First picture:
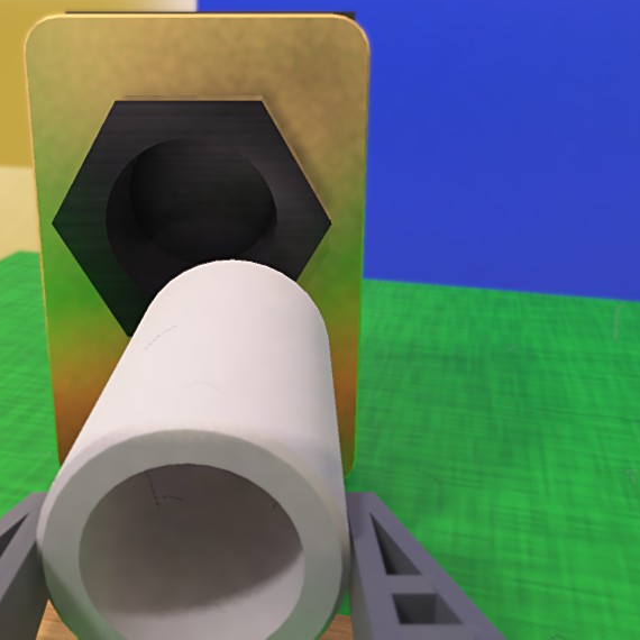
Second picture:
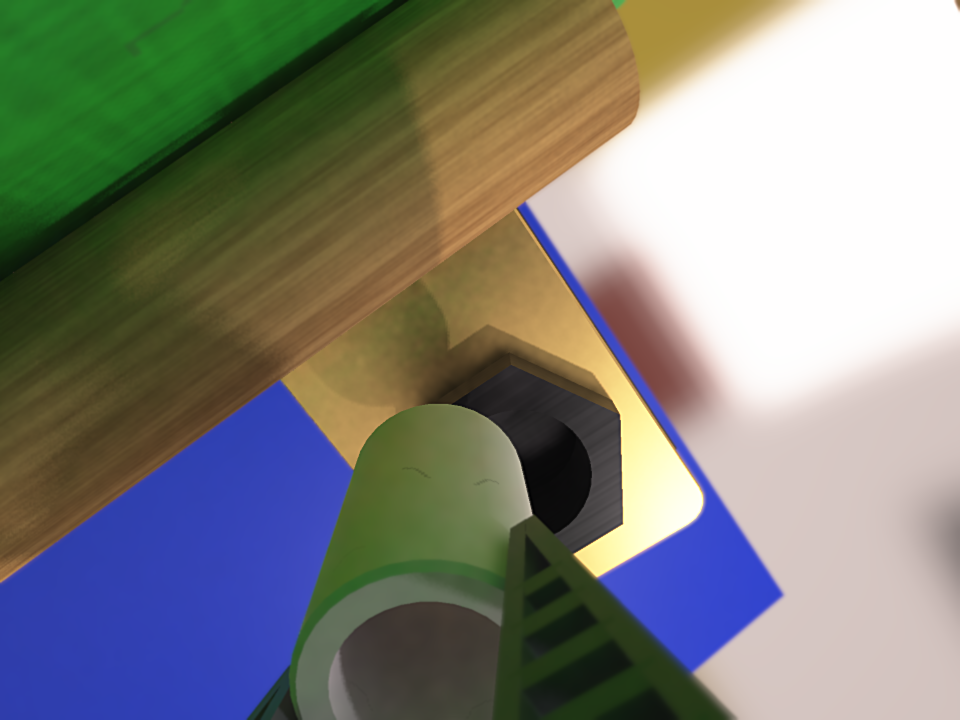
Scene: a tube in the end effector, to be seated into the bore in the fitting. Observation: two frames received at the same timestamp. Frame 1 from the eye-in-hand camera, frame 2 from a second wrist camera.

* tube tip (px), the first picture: (233, 351)
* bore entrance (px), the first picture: (191, 223)
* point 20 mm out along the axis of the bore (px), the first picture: (178, 257)
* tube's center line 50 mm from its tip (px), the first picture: (191, 564)
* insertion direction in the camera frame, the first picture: [0.00, -0.27, 0.96]
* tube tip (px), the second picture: (438, 483)
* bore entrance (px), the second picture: (519, 478)
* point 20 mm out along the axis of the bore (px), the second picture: (525, 526)
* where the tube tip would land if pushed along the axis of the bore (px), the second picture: (444, 441)
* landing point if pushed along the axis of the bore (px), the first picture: (238, 307)

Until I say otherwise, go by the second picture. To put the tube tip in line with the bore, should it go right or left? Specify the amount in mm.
right, 15 mm

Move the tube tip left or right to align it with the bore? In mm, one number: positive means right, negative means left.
15

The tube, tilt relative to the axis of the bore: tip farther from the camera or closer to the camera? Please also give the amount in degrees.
0°

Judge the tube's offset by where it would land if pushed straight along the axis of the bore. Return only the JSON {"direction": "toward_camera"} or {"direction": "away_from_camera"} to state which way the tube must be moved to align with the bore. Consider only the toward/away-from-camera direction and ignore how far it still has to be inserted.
{"direction": "away_from_camera"}

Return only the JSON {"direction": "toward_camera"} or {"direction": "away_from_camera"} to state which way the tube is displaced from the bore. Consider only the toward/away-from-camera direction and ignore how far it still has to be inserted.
{"direction": "toward_camera"}

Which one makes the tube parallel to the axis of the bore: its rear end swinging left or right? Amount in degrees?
left, 2°

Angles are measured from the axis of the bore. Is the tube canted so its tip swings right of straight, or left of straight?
Left

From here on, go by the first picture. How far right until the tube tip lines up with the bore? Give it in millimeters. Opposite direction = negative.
-11
